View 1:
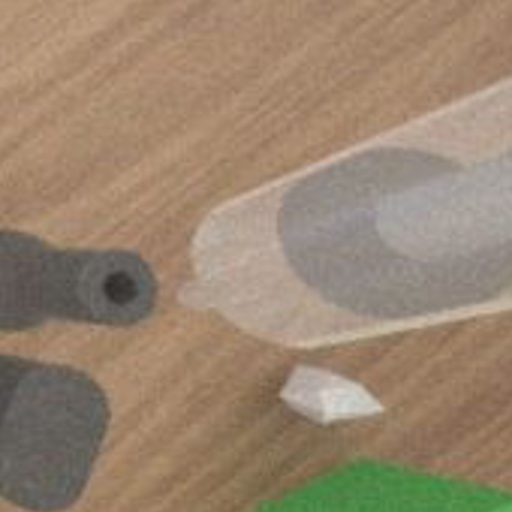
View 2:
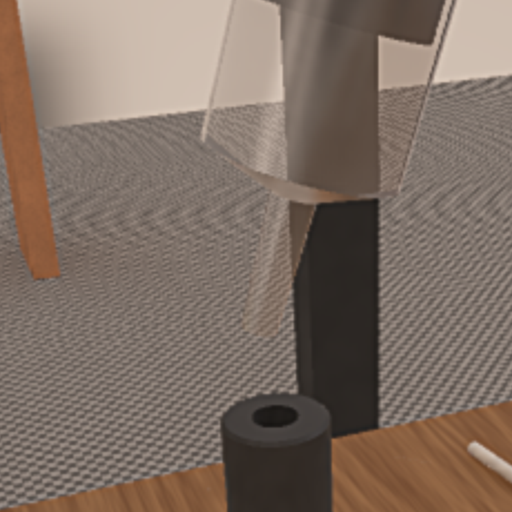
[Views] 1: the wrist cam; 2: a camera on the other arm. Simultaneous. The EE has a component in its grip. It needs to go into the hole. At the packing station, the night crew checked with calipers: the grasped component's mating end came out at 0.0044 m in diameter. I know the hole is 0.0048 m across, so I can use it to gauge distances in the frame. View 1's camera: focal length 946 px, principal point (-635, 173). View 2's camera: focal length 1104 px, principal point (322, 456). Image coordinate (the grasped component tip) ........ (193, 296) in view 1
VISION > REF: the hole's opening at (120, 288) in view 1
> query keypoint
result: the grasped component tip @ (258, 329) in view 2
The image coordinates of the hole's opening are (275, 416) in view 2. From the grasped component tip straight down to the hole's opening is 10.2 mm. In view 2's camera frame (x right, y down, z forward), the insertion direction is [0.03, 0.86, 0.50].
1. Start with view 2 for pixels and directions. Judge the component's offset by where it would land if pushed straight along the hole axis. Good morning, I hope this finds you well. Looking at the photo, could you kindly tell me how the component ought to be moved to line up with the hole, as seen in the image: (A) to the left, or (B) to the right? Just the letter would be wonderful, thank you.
B

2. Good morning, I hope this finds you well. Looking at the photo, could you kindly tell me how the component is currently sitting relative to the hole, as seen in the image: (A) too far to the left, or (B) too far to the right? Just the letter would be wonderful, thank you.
A

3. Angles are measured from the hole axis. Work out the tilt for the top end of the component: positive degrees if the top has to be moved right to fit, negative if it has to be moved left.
-17°

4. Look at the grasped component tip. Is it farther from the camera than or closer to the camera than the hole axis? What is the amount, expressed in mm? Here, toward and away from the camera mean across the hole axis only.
closer, 1.5 mm

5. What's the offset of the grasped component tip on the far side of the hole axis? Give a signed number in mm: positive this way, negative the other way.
-1.5

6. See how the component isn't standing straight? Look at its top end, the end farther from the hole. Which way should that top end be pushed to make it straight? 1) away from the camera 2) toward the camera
2

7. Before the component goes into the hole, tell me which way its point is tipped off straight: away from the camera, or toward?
Toward
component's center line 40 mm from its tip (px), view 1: (469, 210)
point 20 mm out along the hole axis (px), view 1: (246, 297)
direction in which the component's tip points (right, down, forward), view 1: [0.18, 0.32, 0.93]
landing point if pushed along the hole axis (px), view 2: (264, 424)
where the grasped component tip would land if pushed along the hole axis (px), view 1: (133, 292)

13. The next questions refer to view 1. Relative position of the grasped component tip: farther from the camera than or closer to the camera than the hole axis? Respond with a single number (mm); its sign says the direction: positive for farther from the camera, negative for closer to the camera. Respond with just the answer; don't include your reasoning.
1.8

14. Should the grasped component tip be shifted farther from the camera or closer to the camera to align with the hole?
closer

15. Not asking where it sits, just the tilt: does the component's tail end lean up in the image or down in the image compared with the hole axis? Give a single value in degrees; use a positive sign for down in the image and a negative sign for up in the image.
-14

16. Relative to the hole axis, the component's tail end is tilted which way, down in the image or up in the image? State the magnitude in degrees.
up, 14°
